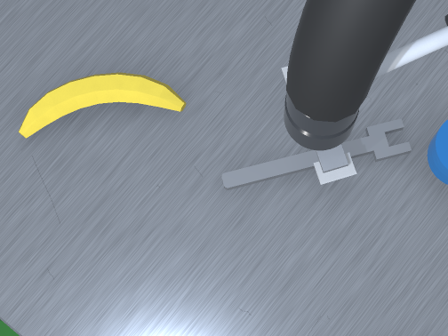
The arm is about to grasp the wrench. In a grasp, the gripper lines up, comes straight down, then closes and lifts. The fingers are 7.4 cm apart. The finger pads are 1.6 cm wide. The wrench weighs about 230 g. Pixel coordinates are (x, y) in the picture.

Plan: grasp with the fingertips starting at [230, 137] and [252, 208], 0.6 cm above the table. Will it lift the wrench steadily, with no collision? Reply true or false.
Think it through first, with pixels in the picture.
Way in: clear.
The fingers overlap it by 0.3 cm from their tips.
Width at the pads: 1.5 cm
Once gripped, the pads press on it head-on.
Weight: about 230 g
Center of mass: [323, 156], 8.0 cm horizontally from the middle of where it's gripped
The pads can hold that.
Answer: true
